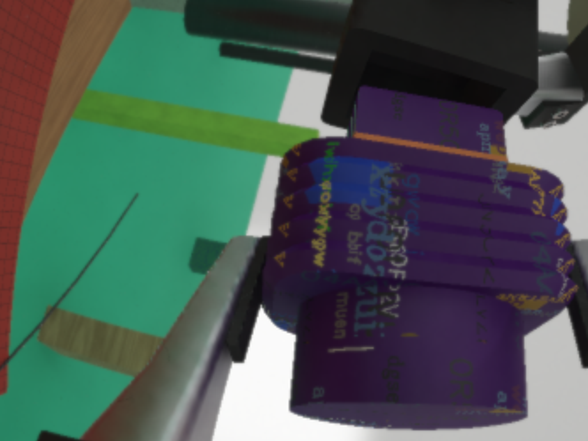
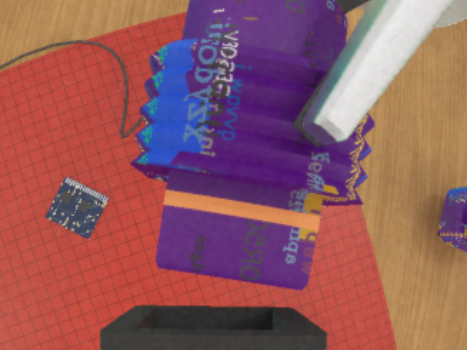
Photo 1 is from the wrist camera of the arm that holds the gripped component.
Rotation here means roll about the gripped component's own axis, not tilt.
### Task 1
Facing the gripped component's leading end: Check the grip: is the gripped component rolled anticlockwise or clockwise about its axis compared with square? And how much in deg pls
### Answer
15° anticlockwise
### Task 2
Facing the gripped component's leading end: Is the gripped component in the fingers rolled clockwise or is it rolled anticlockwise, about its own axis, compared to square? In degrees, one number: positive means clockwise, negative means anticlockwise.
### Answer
-15
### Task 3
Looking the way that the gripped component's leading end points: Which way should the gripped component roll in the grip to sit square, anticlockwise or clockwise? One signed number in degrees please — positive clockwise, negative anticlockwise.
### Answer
-15
